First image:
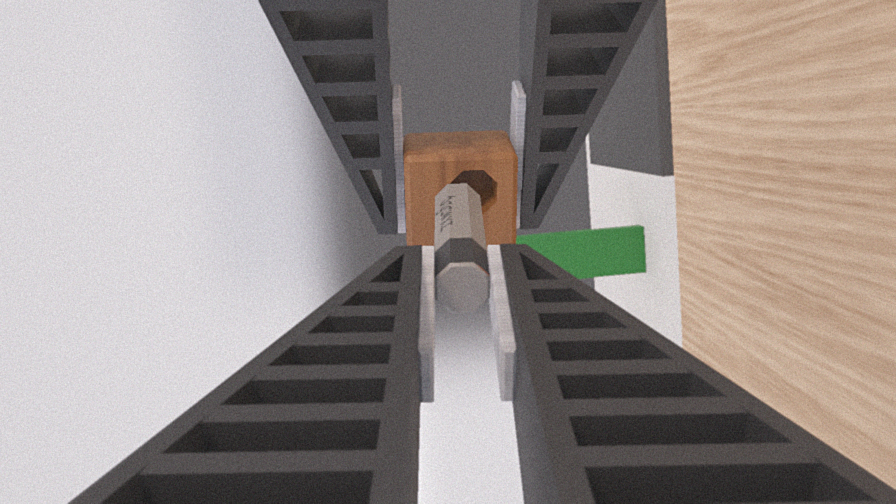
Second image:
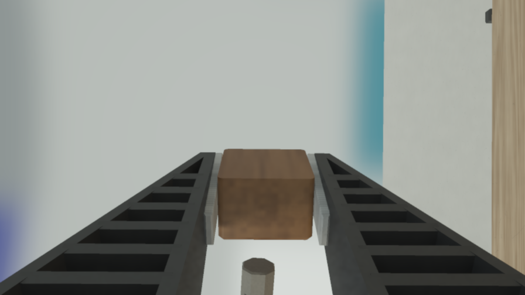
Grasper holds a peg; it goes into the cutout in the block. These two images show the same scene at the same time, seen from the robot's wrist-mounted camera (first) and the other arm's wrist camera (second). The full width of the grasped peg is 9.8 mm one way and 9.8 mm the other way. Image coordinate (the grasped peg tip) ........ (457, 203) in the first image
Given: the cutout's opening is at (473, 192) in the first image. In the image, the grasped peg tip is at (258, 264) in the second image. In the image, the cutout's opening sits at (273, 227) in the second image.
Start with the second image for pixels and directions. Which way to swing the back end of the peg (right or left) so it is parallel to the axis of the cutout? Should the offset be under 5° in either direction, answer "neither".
neither
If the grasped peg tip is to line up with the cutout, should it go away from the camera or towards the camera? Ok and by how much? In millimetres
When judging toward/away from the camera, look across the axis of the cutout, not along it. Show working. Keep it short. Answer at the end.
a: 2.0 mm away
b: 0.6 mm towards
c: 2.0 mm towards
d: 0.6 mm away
The second image: tip at (258, 264), cutout at (273, 227)
The first image: tip at (457, 203), cutout at (473, 192)
Let g be the gap along the axis, d the offset away from the second image's camera, and s the offset to the right in the second image
s ≈ -4.4 mm
In the second image it looks 11.1 mm out along the axis: 0.91 g - 0.42 d - 0.01 s = 11.1
In the first image it looks 1.5 mm out along the axis: 0.37 g + 0.91 d + 0.19 s = 1.5
Solving: g = 11.2 mm, d = -2.0 mm
Answer: a
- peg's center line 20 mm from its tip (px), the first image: (459, 241)
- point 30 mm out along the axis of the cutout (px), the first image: (486, 246)
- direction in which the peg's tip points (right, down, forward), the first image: [-0.01, -0.42, 0.91]
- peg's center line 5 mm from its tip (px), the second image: (257, 279)
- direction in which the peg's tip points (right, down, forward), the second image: [0.06, -0.97, -0.25]
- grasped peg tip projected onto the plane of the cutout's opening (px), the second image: (258, 230)
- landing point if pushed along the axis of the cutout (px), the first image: (454, 186)
